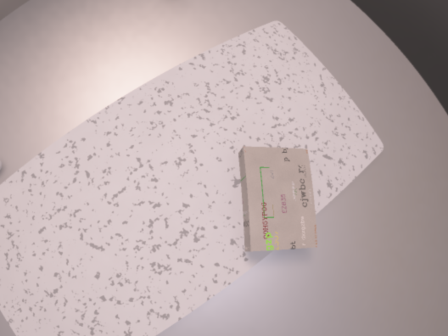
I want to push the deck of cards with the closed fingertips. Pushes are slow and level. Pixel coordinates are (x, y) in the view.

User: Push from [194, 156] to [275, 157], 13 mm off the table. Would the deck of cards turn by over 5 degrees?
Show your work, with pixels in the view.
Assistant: In the view, it goes mostly right.
The center of mass is at [278, 198].
The push's line passes above the center of mass.
Pushing right, above the center of mass, turns it clockwise.
Answer: Yes
